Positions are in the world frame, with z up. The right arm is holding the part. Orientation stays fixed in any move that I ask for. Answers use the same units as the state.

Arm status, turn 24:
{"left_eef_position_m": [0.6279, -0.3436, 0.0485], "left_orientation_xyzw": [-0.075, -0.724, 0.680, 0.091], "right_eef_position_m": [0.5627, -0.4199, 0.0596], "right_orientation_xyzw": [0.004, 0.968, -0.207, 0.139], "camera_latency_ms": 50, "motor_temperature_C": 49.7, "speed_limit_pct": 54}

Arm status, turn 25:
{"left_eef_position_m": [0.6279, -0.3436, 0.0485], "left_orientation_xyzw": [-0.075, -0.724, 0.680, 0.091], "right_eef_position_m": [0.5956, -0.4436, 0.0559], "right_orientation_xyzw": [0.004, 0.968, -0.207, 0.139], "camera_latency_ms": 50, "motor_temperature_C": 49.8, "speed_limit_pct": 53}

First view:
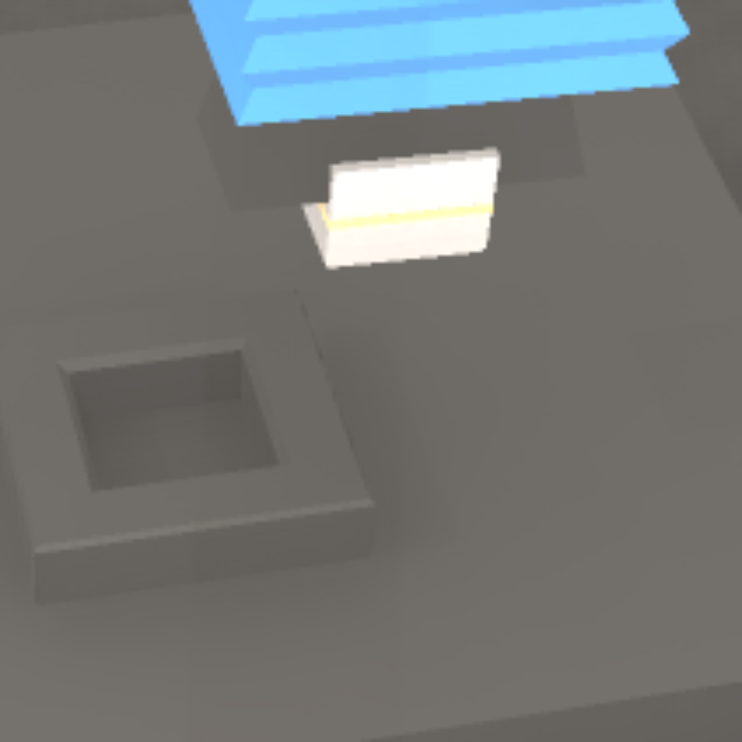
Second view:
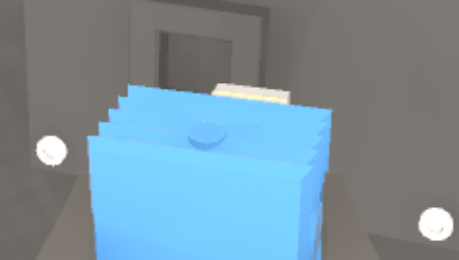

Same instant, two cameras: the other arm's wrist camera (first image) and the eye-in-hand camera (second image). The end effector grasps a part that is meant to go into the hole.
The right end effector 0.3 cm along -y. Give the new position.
[0.5956, -0.4466, 0.0559]
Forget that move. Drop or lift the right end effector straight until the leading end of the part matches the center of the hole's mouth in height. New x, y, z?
[0.5956, -0.4436, 0.0400]
